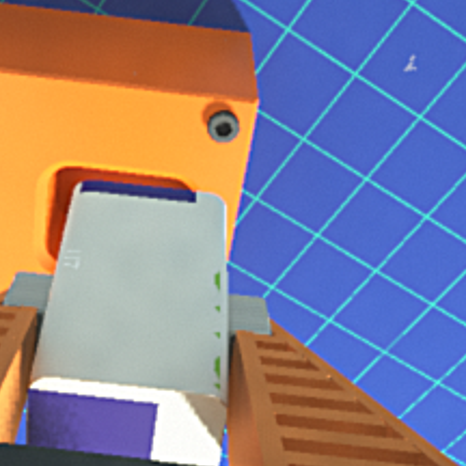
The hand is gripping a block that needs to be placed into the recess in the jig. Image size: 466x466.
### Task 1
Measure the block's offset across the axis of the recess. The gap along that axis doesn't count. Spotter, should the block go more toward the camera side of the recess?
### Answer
No

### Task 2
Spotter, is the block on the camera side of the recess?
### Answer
Yes

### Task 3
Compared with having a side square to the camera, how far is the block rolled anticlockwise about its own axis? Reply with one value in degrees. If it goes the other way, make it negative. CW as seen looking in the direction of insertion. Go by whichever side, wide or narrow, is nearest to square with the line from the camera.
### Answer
0.0

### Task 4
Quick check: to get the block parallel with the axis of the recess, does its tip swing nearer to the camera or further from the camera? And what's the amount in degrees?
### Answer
further, 3.1°

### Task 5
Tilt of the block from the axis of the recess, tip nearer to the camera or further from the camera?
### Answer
nearer
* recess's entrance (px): (117, 227)
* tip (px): (146, 234)
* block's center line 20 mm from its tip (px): (138, 306)
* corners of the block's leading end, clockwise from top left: (74, 176), (229, 193), (213, 288), (69, 272)
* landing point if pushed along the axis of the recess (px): (152, 170)
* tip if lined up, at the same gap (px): (107, 295)
